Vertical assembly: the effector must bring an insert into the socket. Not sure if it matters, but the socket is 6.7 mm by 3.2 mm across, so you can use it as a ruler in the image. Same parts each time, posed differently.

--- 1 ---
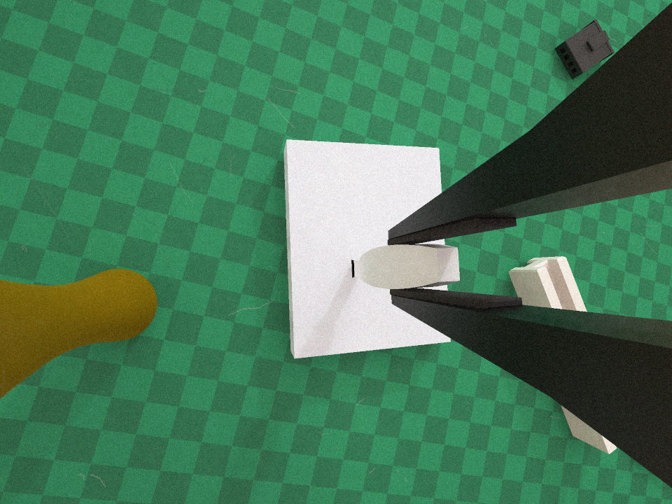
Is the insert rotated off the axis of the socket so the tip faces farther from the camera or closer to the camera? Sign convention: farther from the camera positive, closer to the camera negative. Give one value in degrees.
0
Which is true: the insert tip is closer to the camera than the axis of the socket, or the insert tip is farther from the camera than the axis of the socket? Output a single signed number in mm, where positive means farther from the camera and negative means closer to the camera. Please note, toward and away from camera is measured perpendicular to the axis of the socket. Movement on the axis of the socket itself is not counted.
0.0
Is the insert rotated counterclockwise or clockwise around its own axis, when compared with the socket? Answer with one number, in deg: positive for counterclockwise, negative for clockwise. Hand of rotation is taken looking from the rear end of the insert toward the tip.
0
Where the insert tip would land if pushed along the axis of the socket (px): (356, 268)

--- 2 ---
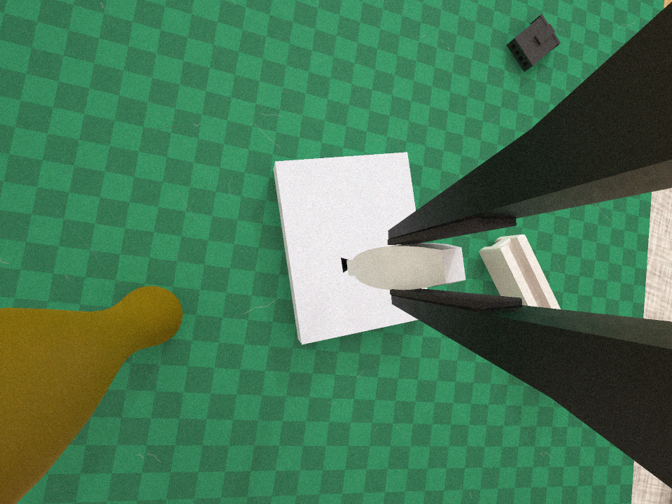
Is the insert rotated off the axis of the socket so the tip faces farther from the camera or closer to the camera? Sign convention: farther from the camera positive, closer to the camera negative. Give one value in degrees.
-4
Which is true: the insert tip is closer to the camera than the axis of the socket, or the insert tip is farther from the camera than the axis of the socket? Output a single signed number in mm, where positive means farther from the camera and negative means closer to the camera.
-5.5
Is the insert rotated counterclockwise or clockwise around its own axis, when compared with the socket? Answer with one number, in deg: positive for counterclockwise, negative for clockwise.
-2
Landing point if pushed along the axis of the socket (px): (334, 267)

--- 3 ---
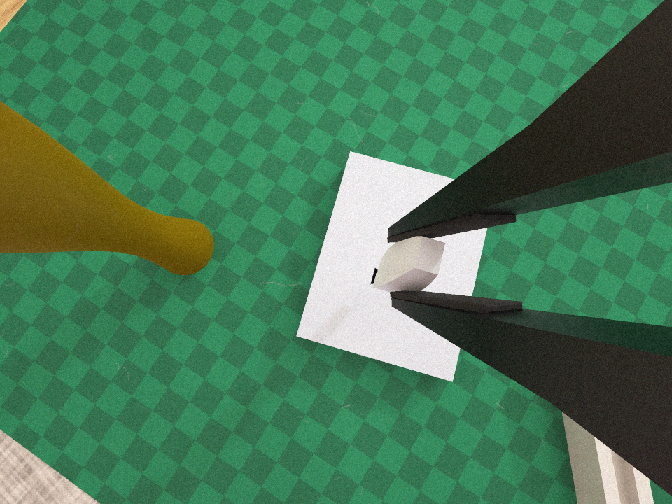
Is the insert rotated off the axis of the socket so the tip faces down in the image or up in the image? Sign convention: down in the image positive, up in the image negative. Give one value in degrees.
2
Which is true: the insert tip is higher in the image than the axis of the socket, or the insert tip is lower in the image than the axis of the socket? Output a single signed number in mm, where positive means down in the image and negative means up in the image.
2.3
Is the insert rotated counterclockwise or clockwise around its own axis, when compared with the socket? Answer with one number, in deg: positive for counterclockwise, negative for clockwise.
0
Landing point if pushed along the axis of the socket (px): (375, 282)

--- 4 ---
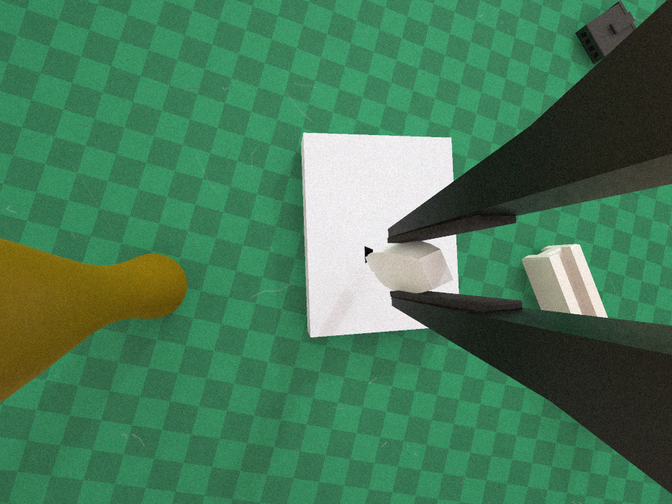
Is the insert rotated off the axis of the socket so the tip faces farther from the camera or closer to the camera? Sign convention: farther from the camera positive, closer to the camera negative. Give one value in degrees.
4
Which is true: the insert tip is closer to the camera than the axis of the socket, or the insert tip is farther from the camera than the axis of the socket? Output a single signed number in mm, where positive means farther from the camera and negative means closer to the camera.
-1.5
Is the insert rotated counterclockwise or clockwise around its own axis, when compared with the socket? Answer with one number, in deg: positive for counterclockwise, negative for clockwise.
22
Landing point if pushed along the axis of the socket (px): (365, 262)

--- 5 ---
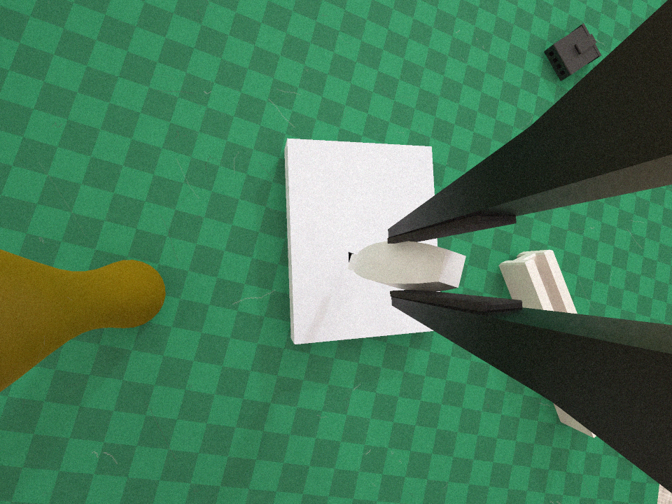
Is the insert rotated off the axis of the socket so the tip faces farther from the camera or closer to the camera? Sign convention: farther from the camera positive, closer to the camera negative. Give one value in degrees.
-3
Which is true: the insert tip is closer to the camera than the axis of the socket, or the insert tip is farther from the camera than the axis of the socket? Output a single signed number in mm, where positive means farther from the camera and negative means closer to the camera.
-3.3
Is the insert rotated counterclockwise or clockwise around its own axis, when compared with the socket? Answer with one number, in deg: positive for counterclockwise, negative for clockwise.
-18
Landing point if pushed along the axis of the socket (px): (345, 263)

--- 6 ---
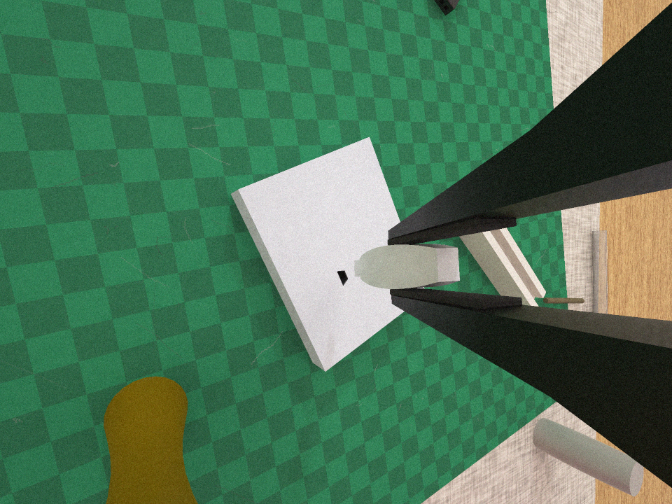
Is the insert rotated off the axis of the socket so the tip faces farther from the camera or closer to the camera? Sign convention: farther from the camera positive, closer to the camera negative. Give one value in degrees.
16
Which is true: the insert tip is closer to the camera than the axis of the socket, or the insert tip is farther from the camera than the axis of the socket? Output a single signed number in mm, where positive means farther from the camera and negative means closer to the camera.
-3.9
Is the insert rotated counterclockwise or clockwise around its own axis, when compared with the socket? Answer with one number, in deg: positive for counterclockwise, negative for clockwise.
-25
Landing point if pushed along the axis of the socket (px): (337, 266)
